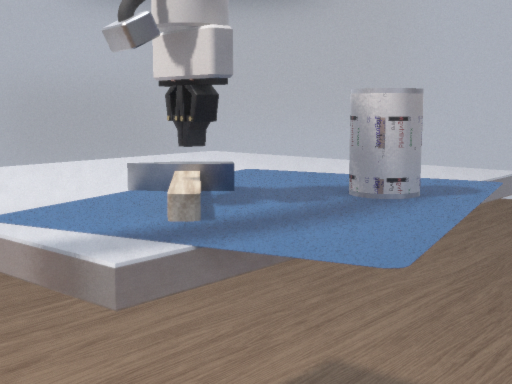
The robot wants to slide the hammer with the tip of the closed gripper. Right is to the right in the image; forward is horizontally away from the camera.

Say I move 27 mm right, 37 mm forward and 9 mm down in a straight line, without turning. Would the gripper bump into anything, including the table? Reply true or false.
false
